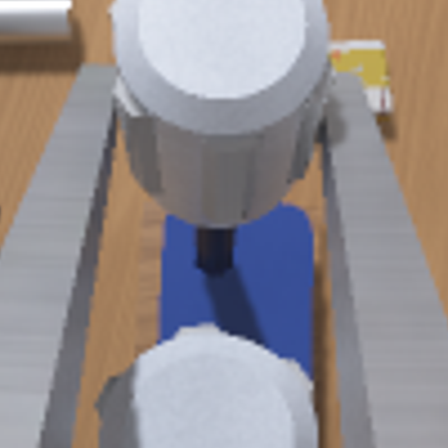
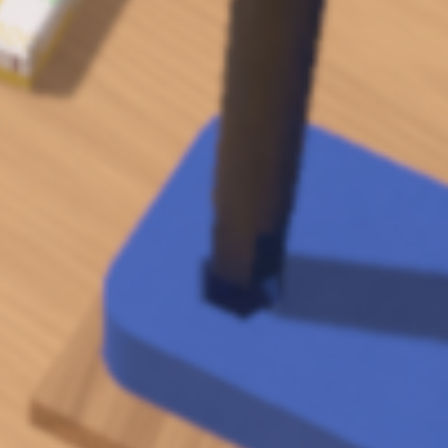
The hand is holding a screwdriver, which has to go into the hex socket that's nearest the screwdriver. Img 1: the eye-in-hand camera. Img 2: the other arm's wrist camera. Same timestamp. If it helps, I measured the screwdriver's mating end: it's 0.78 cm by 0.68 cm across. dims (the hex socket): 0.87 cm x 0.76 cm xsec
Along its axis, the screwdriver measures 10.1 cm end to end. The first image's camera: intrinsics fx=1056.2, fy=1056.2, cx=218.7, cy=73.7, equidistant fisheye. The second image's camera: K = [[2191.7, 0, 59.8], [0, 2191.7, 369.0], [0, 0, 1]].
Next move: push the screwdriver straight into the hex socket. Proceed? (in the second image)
Yes. It's lined up and straight, so guide it straight in.
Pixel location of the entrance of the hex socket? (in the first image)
(214, 256)
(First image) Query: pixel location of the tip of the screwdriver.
(214, 252)
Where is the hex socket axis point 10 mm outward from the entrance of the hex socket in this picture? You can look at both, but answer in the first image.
(215, 243)
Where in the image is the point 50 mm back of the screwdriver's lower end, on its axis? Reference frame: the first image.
(217, 171)
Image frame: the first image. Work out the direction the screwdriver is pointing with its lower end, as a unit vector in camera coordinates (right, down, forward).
[-0.01, 0.41, 0.91]
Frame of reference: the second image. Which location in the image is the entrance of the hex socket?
(242, 279)
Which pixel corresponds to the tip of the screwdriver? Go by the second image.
(246, 258)
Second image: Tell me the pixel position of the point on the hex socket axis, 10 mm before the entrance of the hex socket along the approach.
(249, 222)
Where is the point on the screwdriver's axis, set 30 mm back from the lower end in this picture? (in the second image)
(270, 62)
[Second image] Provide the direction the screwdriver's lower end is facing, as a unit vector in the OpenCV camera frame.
[0.01, 0.50, 0.87]
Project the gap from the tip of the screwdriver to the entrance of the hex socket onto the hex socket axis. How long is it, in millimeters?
3.9 mm
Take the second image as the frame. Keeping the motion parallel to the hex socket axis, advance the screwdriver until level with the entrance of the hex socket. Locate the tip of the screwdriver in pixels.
(243, 280)
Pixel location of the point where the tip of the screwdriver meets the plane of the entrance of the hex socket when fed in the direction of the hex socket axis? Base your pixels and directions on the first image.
(214, 256)
